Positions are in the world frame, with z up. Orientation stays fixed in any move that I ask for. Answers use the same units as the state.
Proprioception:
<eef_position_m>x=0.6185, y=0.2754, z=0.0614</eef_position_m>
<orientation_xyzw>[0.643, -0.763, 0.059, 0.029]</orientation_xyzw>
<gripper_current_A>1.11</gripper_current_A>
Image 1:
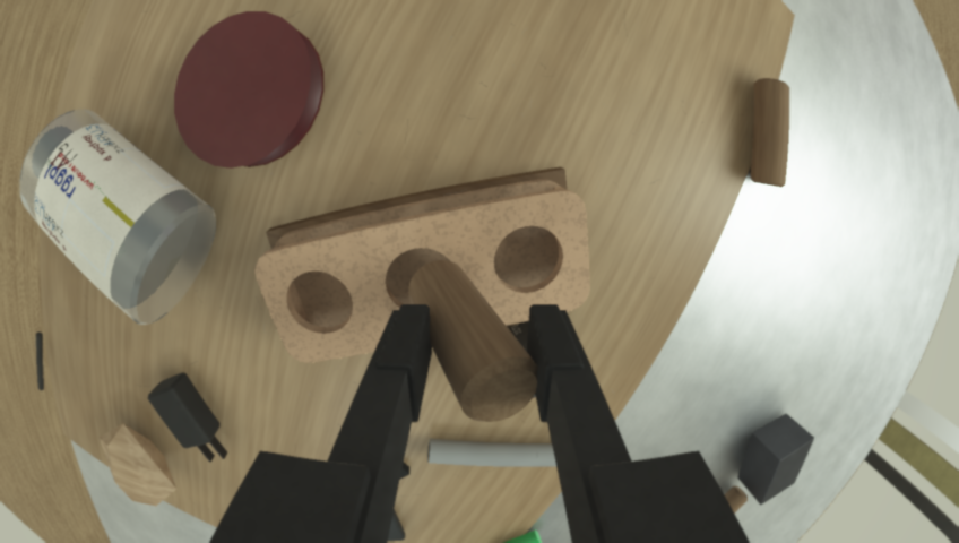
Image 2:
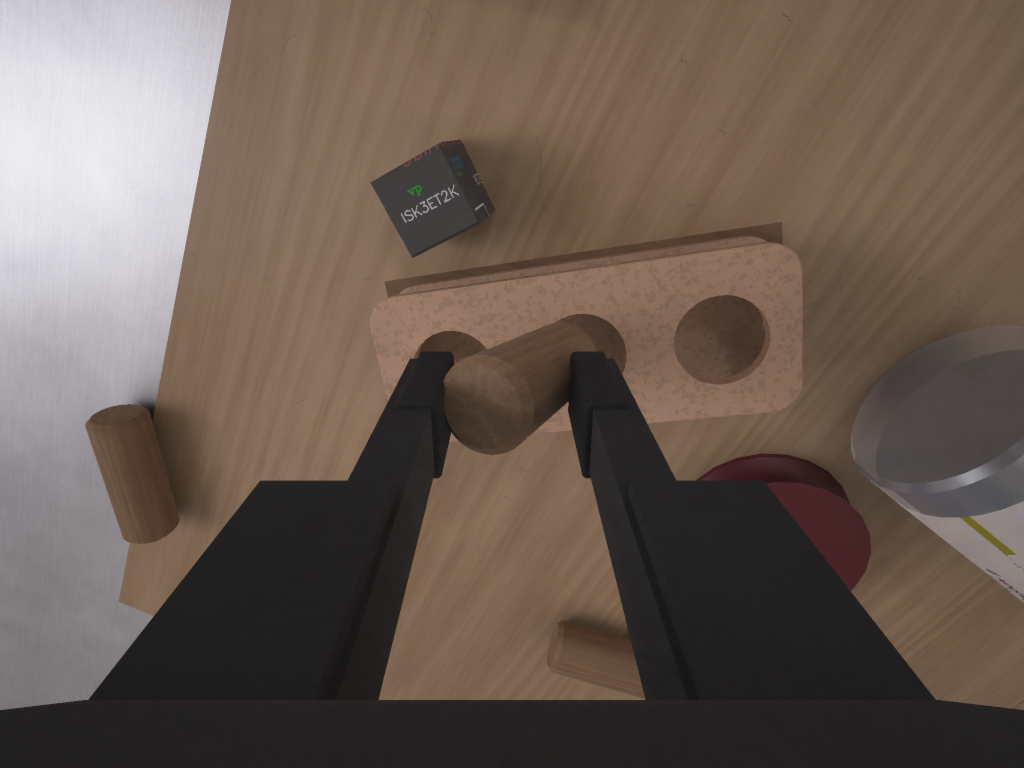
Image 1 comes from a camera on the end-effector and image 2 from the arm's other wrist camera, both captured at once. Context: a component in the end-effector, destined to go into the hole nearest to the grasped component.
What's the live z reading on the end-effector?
0.0614 m
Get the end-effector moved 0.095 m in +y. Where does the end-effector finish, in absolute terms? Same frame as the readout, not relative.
x=0.6185, y=0.3704, z=0.0614
